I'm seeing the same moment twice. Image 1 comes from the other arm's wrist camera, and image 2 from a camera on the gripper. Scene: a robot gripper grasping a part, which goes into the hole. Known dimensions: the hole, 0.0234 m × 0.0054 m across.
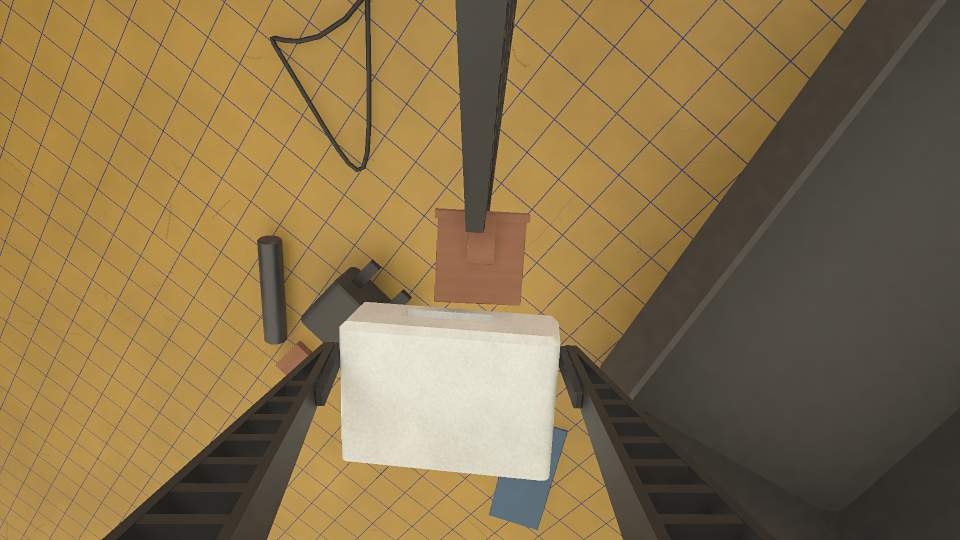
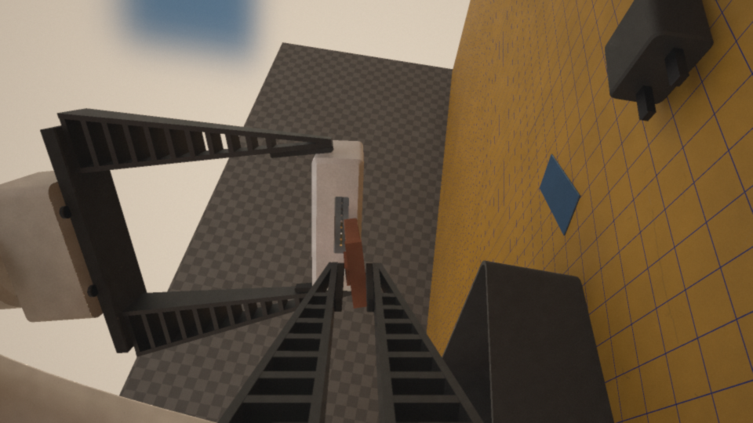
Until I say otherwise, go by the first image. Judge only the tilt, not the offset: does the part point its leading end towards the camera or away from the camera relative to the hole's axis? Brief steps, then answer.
Leading end at (477, 301)
10 mm back along its center line: (479, 265)
If it were straight, that would be at (478, 265)
The difference has a component of 0.6 px away from the camera
At about 0.94 px/mm, that's 0.6 / 0.94 = 0.6 mm
Its tail end leans asin(0.6 / 10) = 3° that way, so its leading end points towards the camera
=> towards
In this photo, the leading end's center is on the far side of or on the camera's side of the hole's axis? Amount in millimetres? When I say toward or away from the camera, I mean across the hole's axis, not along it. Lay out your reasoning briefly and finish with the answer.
The first image: leading end at (477, 301), hole at (447, 315)
The second image: leading end at (353, 246), hole at (341, 225)
Let g be the gap along the axis, d the offset away from the first image's camera, and s the offset to the right in the first image
s ≈ 7.7 mm
In the first image it looks 3.9 mm out along the axis: 0.94 g + 0.33 d - 0.01 s = 3.9
In the second image it looks 5.6 mm across the axis (right is positive): 0.98 d + 0.2 s = 5.6
Solving: g = 2.8 mm, d = 4.1 mm
=> far side, 4.1 mm
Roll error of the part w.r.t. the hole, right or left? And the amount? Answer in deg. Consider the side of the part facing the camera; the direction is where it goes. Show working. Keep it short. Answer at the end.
Across its leading end, its midline runs from (434, 299) to (519, 303)
Matched to the hole, that would run from (434, 298) to (519, 305)
So it's rolled about 8° right
=> right, 8 degrees
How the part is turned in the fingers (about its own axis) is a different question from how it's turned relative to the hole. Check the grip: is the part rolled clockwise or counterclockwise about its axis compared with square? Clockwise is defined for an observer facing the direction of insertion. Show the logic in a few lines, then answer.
Across its leading end, its midline runs from (434, 299) to (519, 303)
Square in the fingers, that would run from (434, 298) to (519, 305)
So it's rolled about 8° counterclockwise
=> counterclockwise
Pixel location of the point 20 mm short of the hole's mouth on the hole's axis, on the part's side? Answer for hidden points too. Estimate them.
(449, 240)
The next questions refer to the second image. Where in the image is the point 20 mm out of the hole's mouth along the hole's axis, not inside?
(339, 246)
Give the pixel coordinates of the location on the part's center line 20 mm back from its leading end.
(356, 270)
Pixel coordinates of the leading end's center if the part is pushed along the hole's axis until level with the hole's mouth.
(353, 243)
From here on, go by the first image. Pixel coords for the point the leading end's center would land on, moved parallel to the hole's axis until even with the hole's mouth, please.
(476, 311)
